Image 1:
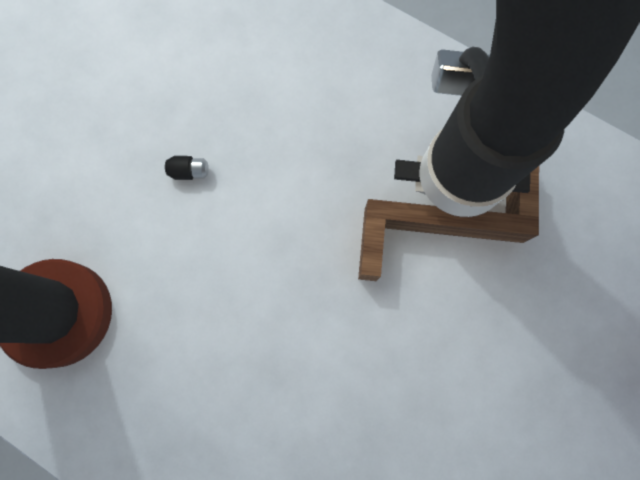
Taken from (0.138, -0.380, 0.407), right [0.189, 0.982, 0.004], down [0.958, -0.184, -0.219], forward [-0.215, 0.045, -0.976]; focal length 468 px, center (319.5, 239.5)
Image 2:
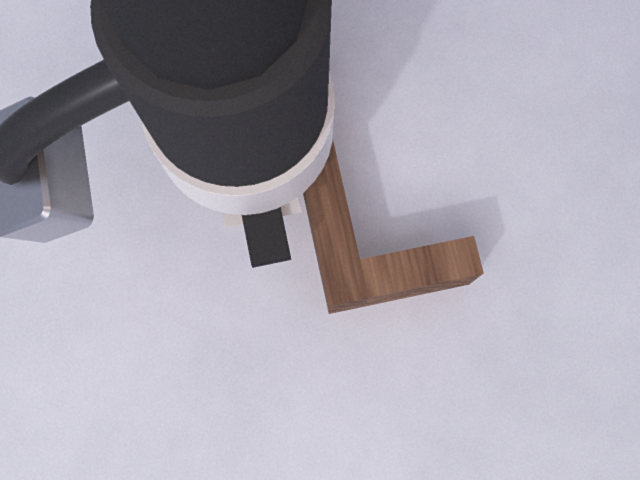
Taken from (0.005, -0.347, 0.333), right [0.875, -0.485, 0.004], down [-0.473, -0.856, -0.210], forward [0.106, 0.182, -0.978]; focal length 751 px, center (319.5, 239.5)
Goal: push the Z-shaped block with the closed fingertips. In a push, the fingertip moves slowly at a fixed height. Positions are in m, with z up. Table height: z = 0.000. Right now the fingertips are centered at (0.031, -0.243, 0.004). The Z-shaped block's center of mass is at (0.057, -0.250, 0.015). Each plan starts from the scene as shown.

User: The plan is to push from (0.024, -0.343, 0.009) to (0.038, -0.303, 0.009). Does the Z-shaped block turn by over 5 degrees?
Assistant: No.

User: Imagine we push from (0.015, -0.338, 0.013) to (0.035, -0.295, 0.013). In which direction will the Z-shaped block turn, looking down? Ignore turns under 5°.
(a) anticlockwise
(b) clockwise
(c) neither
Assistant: c

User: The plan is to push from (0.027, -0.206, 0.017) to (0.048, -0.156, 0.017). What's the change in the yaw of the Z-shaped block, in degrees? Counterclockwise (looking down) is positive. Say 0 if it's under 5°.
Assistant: -13

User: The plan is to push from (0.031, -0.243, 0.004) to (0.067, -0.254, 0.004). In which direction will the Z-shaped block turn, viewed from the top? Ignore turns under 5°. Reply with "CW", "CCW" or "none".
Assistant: none

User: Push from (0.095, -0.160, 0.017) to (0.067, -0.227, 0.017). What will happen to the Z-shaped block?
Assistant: It slides along with almost no turn.

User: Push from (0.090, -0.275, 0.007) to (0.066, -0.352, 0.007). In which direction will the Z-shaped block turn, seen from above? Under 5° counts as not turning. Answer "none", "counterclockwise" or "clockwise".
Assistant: clockwise

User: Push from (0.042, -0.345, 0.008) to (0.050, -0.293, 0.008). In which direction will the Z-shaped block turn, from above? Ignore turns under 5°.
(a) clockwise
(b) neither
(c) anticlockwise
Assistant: b
